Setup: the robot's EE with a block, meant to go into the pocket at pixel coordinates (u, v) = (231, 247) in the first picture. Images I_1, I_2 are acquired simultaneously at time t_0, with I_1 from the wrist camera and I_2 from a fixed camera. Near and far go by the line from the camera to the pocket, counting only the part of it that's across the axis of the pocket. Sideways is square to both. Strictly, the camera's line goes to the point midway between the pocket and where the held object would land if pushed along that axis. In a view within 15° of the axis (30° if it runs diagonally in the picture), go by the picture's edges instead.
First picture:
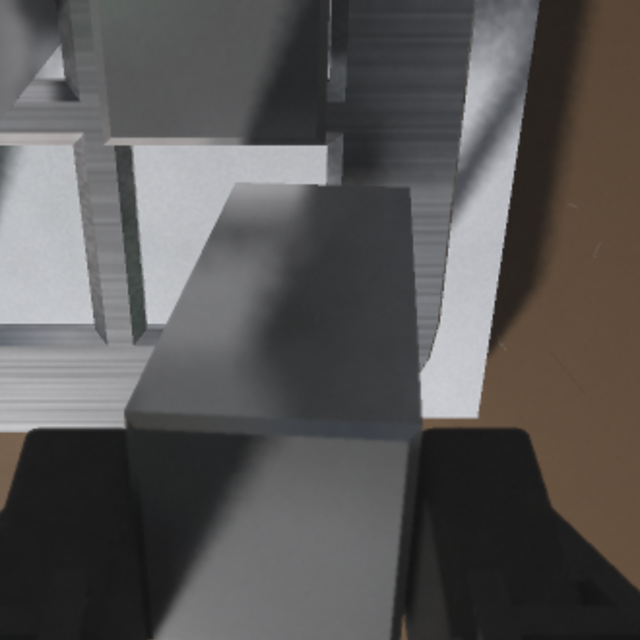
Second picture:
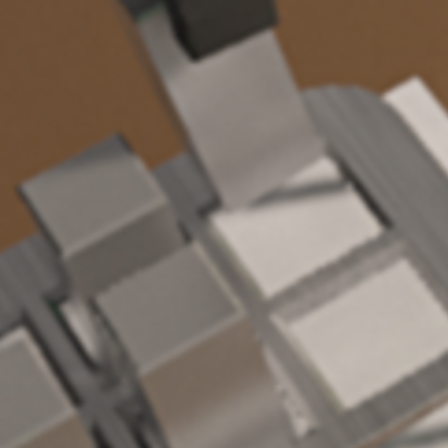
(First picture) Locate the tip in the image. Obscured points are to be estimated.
[319, 269]
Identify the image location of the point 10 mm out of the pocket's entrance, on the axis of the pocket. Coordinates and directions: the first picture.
[229, 274]
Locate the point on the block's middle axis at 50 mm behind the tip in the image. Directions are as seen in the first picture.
[288, 444]
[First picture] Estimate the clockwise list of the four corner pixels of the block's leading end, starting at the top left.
[243, 188], [401, 192], [390, 344], [245, 338]
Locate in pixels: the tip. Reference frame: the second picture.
[253, 152]
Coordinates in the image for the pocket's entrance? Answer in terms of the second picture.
[294, 217]
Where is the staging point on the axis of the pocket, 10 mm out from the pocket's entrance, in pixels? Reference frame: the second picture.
[282, 186]
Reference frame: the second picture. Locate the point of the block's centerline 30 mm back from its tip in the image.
[214, 69]
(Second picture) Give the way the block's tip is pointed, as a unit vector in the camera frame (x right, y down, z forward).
[0.08, 0.61, 0.79]
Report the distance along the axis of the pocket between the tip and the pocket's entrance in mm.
9.7 mm
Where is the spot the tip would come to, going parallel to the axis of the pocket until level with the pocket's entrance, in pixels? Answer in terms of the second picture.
[265, 182]
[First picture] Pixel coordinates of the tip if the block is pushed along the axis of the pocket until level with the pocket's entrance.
[317, 242]
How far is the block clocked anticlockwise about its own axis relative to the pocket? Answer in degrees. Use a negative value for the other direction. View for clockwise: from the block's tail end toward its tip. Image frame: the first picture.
0.0
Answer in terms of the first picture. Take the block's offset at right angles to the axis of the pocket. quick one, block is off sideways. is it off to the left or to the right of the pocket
to the right
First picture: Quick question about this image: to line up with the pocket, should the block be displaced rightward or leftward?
It should be displaced leftward.
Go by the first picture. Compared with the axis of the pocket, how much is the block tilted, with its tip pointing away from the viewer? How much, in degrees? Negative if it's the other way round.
3.2
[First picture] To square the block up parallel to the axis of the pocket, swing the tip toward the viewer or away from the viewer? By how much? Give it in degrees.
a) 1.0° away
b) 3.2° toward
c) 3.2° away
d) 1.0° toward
b
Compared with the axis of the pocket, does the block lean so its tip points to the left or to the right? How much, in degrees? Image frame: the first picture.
right, 5.6°
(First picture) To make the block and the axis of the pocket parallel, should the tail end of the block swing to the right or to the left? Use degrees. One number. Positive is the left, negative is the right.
-5.6
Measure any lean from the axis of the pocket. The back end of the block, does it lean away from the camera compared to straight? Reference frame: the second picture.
No
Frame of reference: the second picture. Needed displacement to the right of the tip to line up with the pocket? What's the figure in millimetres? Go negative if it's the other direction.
2.9
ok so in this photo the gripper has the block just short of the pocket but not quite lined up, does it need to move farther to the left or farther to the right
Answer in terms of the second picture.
farther to the right
